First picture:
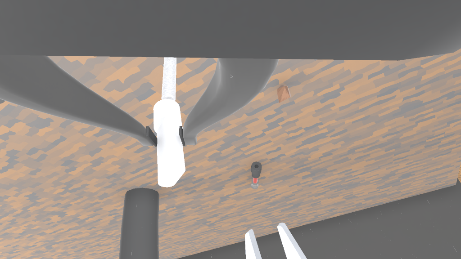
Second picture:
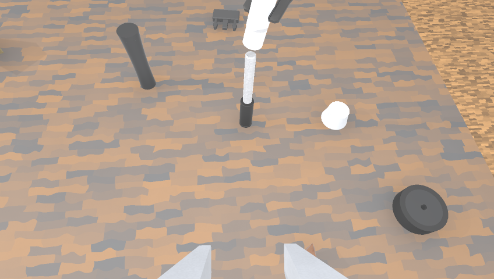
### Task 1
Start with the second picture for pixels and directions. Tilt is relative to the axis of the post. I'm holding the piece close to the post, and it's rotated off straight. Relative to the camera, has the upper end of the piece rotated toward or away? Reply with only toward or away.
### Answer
away
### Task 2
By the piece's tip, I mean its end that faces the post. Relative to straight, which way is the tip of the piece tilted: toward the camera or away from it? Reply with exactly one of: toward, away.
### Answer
toward
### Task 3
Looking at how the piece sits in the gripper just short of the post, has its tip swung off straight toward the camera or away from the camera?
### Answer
Its tip has swung 5.3° toward the camera.
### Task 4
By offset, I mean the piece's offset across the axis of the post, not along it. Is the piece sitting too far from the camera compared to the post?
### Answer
Yes
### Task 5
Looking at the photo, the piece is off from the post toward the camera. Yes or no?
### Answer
No
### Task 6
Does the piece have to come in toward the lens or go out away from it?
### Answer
in
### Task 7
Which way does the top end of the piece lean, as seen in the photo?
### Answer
Right
